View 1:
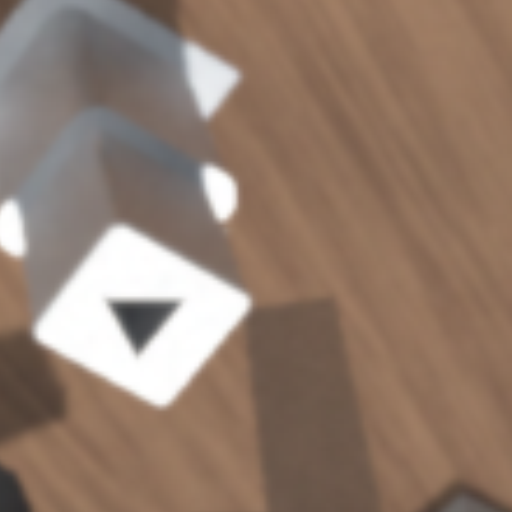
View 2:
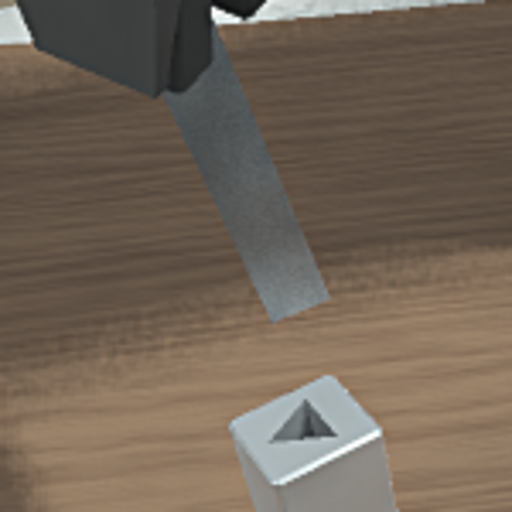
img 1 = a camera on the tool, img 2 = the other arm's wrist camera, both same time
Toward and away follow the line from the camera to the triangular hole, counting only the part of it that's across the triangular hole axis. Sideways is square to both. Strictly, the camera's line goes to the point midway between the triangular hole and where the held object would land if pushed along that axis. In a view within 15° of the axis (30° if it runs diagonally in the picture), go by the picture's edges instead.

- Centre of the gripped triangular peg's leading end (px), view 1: (291, 326)
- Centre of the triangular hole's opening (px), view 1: (142, 318)
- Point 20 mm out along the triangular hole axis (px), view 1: (175, 448)
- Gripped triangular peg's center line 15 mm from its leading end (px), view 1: (306, 412)
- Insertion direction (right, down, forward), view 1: [0.00, -0.52, 0.86]
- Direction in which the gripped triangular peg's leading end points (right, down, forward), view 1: [0.13, -0.44, 0.89]
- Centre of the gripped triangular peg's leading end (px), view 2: (297, 300)
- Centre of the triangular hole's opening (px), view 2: (303, 425)
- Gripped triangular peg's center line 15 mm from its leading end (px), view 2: (253, 201)
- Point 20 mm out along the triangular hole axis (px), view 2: (269, 290)
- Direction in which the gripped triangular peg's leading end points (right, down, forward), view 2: [0.24, 0.63, 0.74]
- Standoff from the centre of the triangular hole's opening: 9.7 mm
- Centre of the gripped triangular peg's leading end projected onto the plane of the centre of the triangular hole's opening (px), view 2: (312, 361)
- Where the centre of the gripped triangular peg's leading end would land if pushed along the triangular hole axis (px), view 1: (268, 268)

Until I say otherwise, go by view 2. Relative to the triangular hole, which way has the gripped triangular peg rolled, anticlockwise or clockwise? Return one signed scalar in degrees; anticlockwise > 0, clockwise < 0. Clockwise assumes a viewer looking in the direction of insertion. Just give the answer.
15

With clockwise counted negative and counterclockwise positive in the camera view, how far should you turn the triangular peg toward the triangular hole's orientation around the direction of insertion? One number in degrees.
-15°

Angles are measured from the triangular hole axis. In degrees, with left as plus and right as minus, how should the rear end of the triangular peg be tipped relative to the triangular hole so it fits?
-9°

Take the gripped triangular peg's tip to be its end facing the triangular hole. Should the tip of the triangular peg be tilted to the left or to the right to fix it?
The tip should be tilted to the left.

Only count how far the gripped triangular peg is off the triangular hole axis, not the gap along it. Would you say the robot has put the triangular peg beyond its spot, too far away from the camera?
Yes

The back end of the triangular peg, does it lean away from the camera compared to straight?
No

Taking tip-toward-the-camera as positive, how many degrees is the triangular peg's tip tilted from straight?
-3 degrees

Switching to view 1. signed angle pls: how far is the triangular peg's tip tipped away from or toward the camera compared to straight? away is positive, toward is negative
+7°

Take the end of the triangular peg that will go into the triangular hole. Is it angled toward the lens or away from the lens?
Away from the lens

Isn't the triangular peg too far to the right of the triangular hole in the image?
Yes

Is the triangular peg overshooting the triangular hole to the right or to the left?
right
